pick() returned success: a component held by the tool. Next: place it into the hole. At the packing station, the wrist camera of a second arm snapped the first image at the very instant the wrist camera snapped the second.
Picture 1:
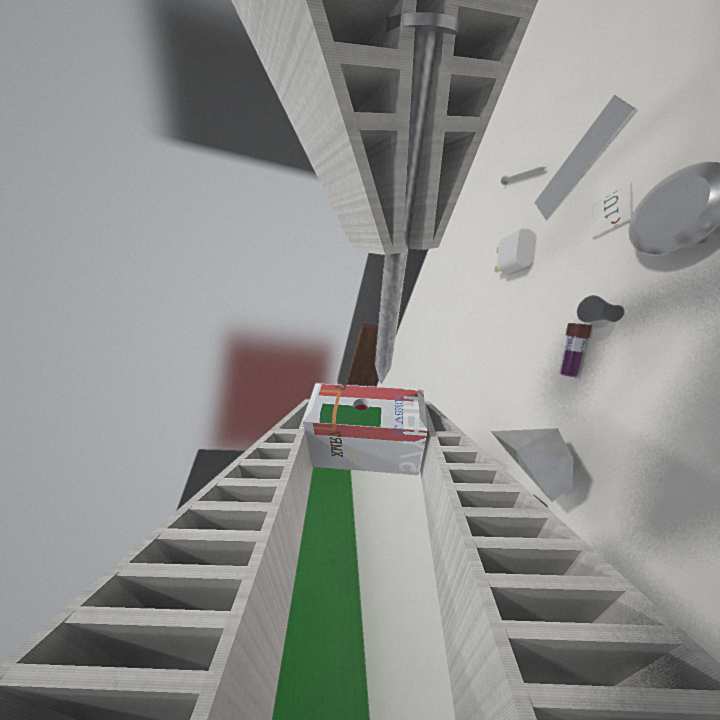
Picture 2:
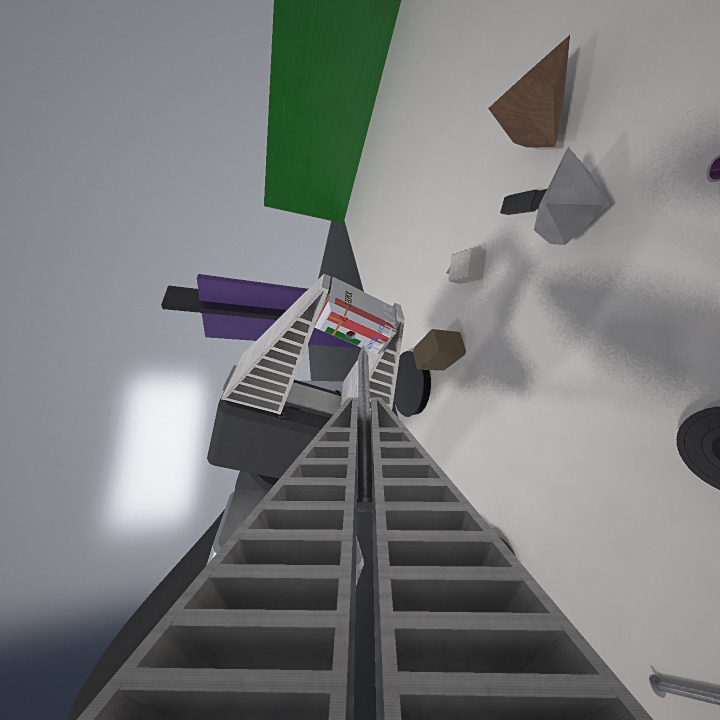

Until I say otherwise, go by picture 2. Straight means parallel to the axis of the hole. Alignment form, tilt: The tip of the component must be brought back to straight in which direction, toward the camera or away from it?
The tip must be brought back 3.6° away from the camera.
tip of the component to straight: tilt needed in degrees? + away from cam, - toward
+3.6°
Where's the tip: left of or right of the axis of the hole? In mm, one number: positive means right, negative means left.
5.8
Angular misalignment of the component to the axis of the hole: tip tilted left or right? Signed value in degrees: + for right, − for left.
-1.8
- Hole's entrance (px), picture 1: (361, 404)
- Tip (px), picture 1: (381, 382)
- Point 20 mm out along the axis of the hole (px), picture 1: (360, 346)
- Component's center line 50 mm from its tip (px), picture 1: (405, 169)
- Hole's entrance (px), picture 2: (350, 335)
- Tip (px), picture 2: (363, 345)
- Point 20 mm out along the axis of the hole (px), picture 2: (348, 365)
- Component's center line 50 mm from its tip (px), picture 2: (364, 453)
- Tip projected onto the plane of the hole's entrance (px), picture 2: (363, 336)
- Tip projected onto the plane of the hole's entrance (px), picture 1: (380, 400)
